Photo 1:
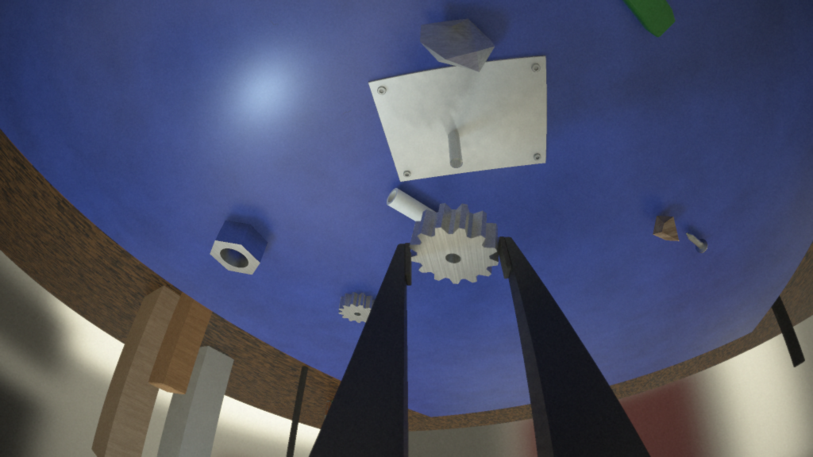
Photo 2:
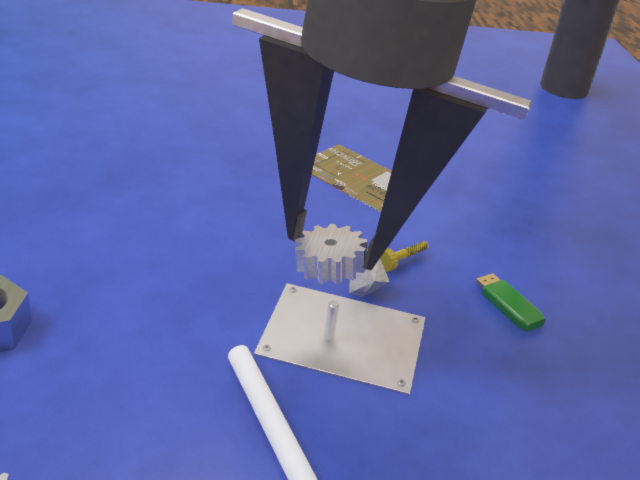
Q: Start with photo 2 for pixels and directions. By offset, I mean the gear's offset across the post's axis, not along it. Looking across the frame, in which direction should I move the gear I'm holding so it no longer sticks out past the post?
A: To the right.
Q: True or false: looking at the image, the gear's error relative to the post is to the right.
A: False
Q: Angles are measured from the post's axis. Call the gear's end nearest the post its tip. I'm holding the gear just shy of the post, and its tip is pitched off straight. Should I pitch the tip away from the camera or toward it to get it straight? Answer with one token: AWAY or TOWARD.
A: AWAY
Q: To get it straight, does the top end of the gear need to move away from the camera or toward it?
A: Toward
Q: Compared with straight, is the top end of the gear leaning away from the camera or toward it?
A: Away
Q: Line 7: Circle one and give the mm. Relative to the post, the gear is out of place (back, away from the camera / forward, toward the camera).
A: Forward, toward the camera, 10.6 mm
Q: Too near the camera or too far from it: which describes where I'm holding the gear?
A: Too near the camera.
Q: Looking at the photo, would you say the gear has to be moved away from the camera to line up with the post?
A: Yes
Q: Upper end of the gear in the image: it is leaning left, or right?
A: left
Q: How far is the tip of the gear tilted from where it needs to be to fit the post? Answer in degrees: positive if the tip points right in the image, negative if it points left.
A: +8°
